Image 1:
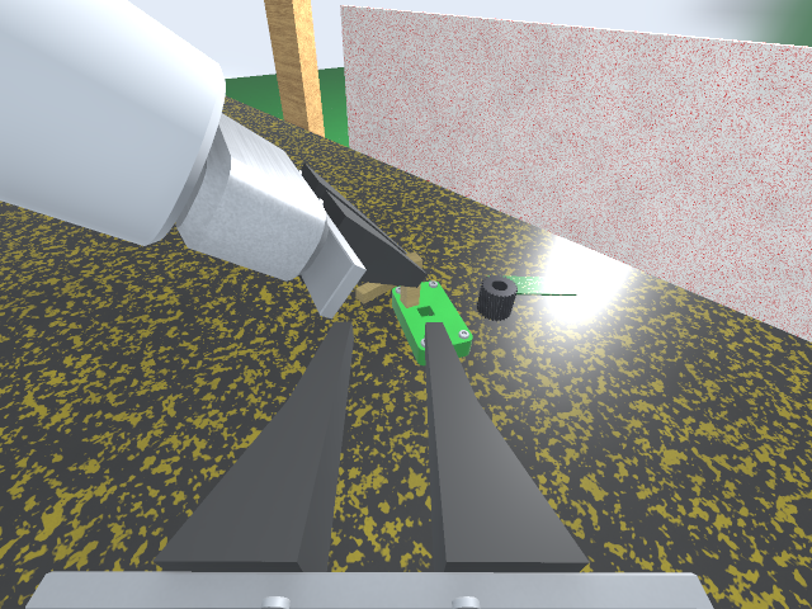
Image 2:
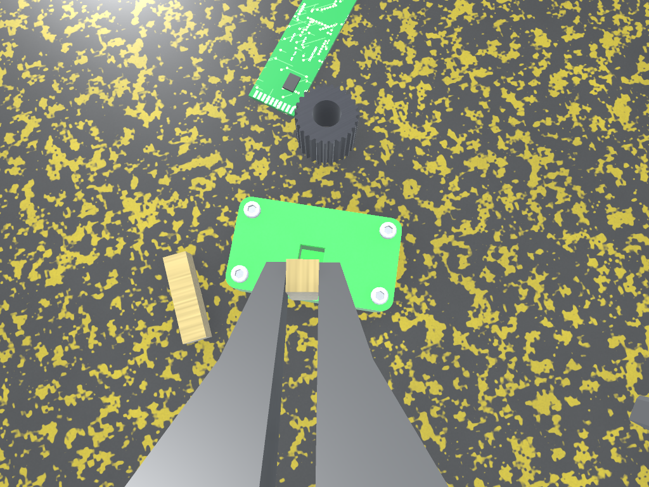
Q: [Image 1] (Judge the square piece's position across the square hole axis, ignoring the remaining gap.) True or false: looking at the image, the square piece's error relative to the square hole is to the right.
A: False
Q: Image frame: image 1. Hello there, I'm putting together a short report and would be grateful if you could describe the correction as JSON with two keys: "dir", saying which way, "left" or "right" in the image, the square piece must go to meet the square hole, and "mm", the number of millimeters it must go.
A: {"dir": "right", "mm": 11.3}
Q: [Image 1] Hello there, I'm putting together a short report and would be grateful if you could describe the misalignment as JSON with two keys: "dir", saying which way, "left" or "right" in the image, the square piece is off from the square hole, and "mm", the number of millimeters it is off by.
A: {"dir": "left", "mm": 11.3}
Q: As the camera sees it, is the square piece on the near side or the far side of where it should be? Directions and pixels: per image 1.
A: the near side
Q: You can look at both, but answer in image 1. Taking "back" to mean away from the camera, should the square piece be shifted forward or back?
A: back
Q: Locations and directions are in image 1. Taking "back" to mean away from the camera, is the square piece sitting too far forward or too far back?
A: too far forward
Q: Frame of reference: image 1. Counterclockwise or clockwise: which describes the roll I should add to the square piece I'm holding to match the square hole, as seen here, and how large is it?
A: Clockwise, 8.5°.
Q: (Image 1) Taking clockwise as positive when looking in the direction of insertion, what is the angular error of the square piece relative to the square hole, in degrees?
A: -8.5°
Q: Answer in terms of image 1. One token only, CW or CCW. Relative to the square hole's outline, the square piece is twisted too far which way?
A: CCW
